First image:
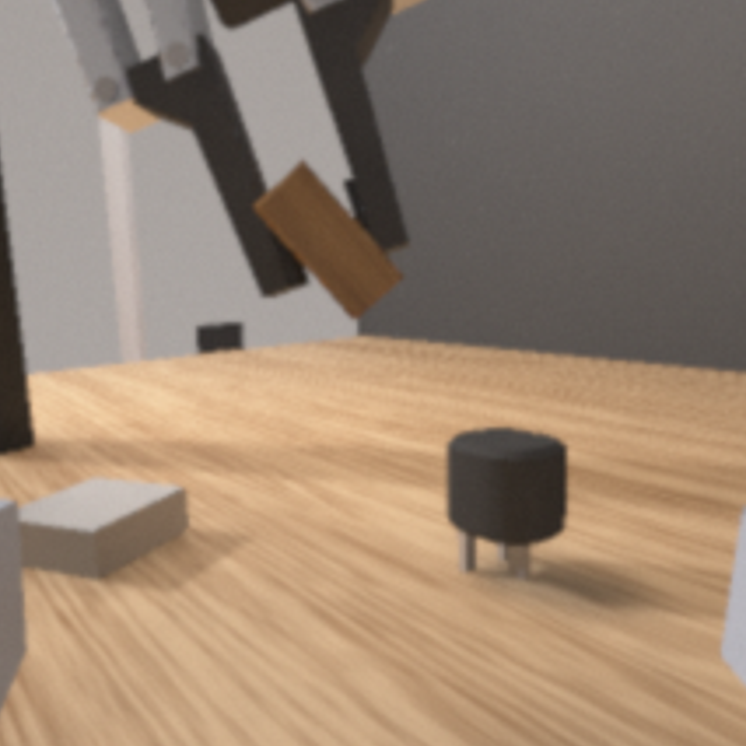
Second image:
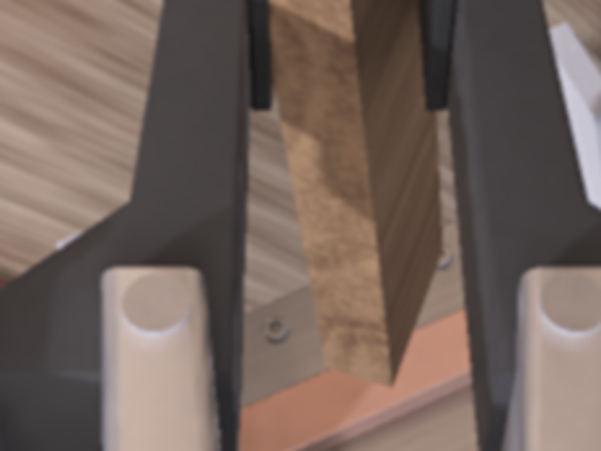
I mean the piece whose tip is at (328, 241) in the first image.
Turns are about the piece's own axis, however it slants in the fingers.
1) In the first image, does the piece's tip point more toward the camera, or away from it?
Toward
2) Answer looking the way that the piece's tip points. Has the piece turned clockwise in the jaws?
Yes
